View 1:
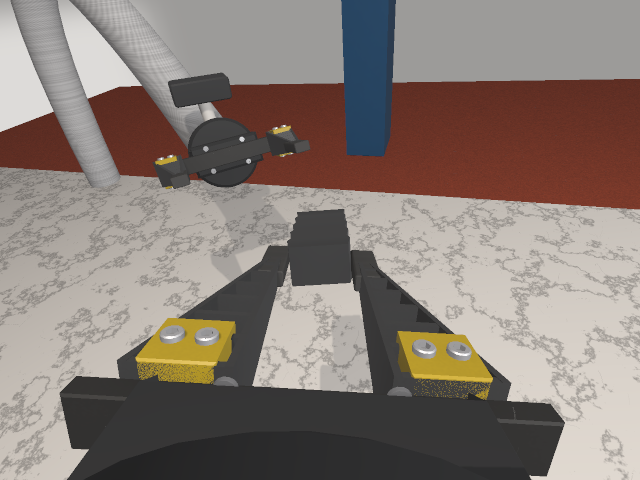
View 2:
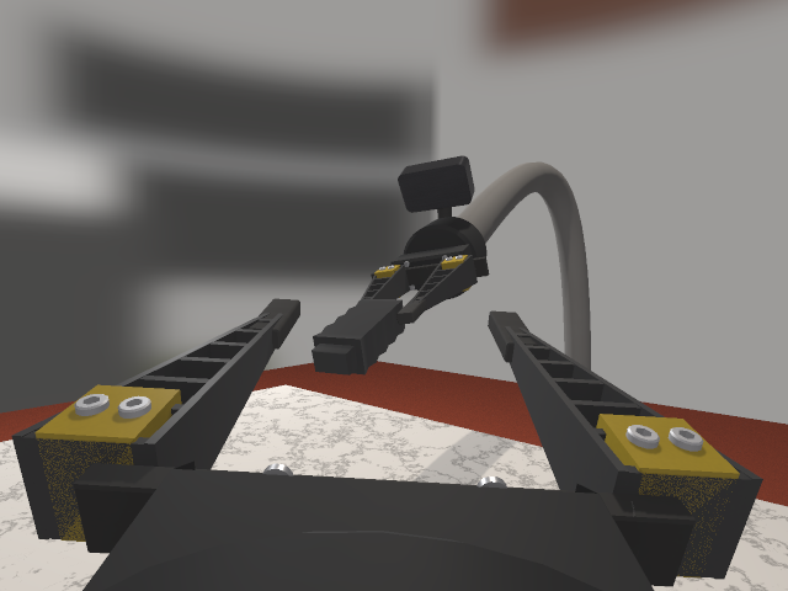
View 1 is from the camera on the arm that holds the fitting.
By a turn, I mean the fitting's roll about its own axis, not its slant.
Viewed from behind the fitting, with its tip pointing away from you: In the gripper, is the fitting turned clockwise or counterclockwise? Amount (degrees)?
Counterclockwise, 7.4 degrees
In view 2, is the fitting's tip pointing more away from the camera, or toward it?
Toward
